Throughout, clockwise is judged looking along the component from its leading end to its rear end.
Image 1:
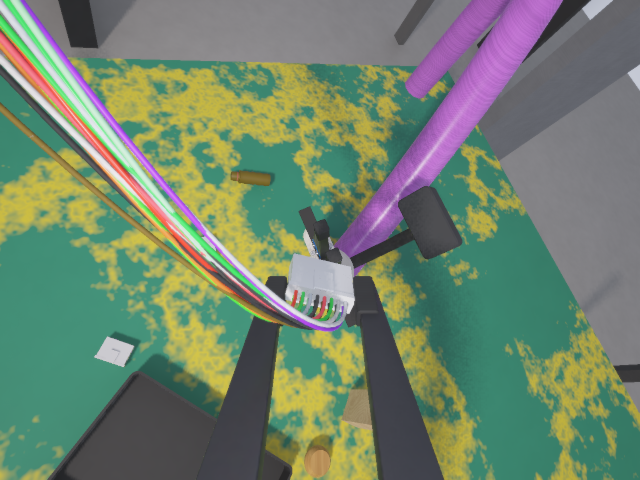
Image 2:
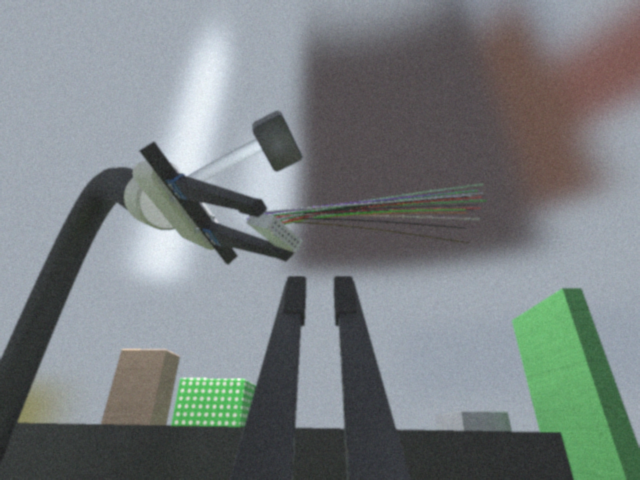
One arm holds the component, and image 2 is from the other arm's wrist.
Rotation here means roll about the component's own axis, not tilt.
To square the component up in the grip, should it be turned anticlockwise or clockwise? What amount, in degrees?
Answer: Clockwise, 16.8°
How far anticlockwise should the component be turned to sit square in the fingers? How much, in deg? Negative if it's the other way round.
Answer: -16.8
